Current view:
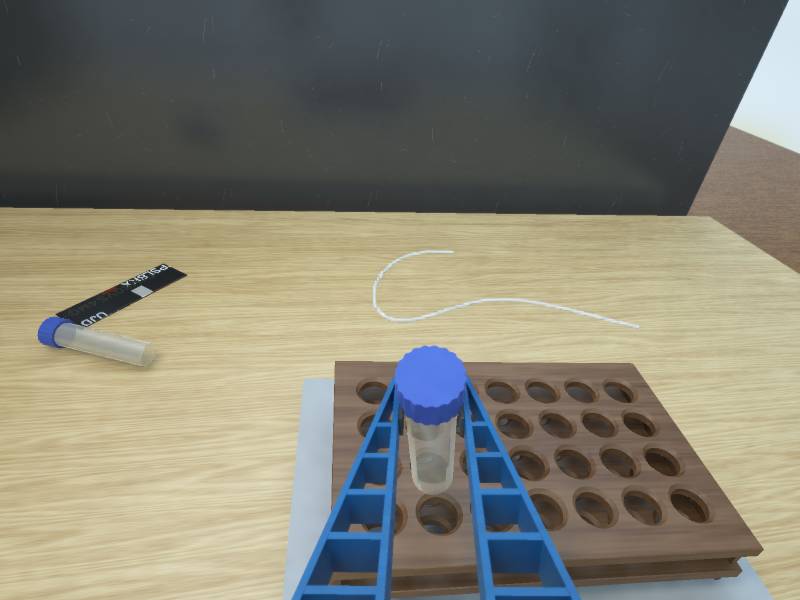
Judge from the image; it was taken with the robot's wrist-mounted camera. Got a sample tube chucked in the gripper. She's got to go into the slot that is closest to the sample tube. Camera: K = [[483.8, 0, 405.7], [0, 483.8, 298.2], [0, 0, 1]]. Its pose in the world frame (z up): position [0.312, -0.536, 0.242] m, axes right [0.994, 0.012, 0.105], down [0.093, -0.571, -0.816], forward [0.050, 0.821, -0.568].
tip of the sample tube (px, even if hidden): [432, 474]
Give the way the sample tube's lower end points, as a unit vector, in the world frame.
[0.15, 0.25, -0.96]
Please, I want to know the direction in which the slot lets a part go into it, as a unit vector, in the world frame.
[0.00, 0.00, -1.00]
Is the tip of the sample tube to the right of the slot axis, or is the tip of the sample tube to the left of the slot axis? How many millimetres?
7 mm left
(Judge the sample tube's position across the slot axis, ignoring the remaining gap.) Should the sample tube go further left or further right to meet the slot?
right
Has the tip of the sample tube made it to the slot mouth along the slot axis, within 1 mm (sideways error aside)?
no
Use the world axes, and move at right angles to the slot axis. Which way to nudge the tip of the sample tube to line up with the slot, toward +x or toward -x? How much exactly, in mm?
7 mm +x
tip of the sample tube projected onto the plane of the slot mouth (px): [424, 508]
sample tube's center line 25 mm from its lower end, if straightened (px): [440, 438]
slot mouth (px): [439, 512]
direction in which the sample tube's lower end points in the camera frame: [0.05, 0.65, 0.76]
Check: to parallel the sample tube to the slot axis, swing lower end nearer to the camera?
yes
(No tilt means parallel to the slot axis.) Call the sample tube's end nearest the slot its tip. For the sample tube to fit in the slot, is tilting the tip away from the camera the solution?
No
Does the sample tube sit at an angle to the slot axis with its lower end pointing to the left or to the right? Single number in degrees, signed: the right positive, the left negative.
4.6
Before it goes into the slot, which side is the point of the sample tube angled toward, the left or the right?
It's angled toward the right.
